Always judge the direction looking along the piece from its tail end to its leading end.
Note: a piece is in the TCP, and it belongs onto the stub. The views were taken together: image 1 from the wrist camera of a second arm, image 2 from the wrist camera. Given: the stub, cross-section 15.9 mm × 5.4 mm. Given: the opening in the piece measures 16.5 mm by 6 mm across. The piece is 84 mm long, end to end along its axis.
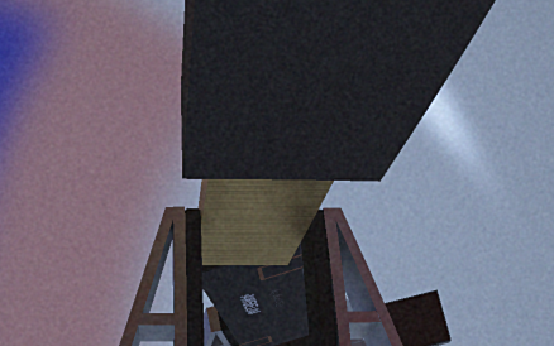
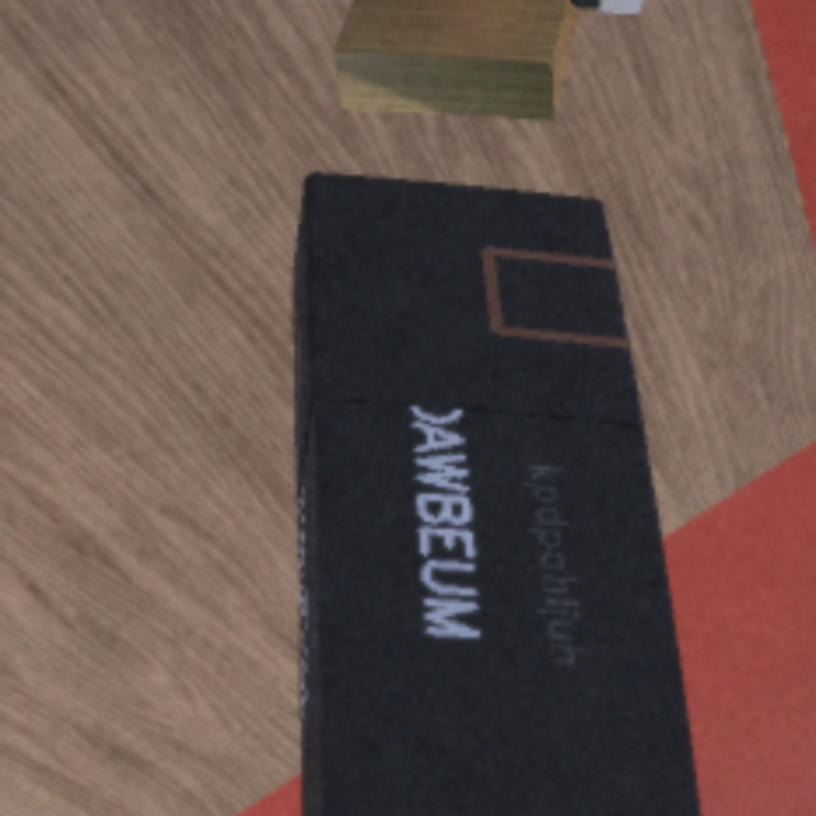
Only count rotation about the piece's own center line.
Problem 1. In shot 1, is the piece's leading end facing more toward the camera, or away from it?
Toward
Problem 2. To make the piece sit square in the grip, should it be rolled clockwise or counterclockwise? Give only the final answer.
Counterclockwise
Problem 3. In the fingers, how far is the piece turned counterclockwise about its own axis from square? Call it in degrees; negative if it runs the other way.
-4
